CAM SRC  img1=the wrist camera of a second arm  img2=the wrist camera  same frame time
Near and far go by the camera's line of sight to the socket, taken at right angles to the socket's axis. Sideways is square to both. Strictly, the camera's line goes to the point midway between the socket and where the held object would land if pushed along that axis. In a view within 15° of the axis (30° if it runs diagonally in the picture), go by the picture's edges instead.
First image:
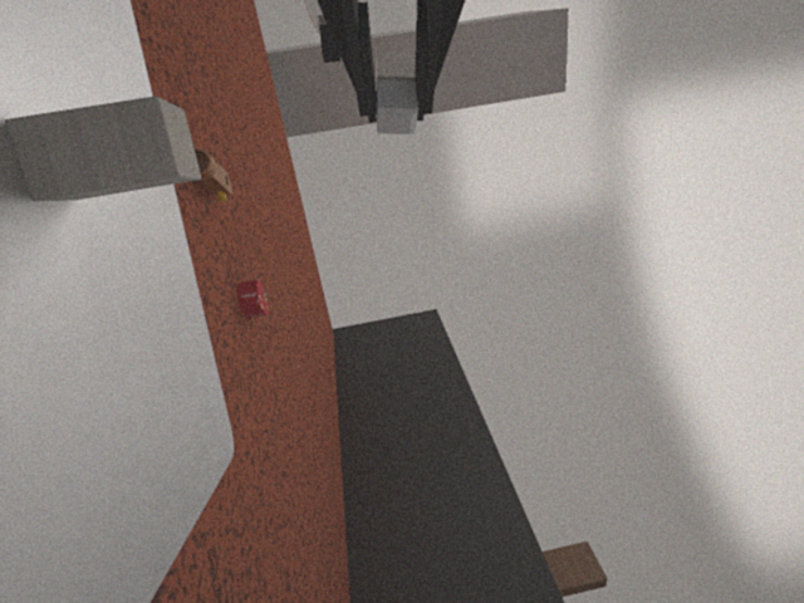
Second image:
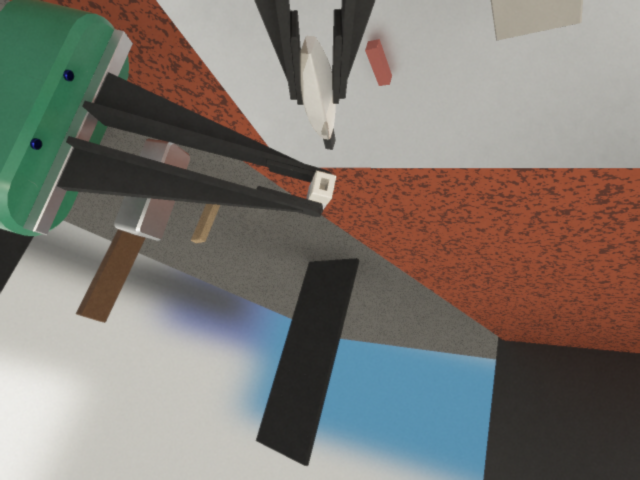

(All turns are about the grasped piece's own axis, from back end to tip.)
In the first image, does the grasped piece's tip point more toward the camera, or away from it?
toward
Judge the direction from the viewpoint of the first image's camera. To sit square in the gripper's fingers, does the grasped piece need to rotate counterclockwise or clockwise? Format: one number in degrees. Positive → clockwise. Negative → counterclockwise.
17
